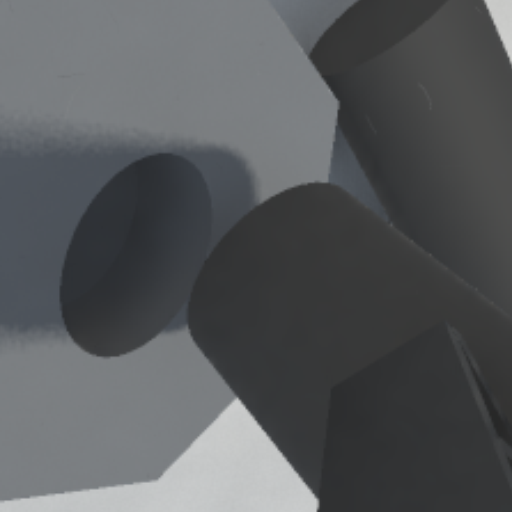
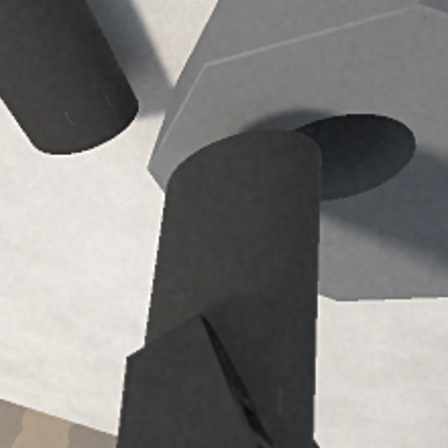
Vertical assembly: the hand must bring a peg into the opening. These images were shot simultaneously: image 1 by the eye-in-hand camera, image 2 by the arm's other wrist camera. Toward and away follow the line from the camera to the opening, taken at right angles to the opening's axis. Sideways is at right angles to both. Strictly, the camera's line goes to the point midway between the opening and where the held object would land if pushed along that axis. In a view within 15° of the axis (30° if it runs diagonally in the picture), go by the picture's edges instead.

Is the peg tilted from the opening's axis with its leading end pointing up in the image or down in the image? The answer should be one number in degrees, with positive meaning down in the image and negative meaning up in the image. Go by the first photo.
-10
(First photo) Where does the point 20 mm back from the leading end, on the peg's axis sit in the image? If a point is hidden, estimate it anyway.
[324, 323]
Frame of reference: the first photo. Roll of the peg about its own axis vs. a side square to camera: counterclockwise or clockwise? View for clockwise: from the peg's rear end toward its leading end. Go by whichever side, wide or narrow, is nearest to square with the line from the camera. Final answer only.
Counterclockwise
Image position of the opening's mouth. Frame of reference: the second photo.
[331, 161]
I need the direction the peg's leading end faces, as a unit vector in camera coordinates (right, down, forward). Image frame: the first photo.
[-0.24, -0.52, 0.82]
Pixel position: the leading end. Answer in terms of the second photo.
[239, 176]
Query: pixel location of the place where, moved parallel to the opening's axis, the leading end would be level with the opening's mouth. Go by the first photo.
[235, 253]
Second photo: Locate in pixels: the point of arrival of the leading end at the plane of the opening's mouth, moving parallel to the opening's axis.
[252, 133]
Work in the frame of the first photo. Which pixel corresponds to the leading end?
[273, 272]
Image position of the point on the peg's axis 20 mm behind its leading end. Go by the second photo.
[233, 242]
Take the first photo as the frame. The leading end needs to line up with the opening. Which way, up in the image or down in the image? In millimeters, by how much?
Down, 9.0 mm
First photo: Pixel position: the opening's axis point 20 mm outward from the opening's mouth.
[190, 289]
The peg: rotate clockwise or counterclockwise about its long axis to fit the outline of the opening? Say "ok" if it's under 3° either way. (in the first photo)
Counterclockwise
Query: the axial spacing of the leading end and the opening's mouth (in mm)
13.1 mm
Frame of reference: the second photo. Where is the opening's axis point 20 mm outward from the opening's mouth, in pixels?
[313, 229]
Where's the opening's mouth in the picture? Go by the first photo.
[136, 258]
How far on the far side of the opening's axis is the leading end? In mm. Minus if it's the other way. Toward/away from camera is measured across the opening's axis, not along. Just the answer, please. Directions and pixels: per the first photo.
17.9
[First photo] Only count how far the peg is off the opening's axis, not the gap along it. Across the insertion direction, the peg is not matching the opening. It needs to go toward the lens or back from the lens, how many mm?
Toward the lens, 17.9 mm.
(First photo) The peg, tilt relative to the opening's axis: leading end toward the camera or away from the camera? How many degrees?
Away, 2°
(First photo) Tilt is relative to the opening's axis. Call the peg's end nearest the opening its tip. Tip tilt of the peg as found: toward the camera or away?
As found, the tip is tilted 2° away from the camera.
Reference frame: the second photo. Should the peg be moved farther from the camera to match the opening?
Yes
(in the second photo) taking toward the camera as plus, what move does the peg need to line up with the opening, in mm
-6.2 mm
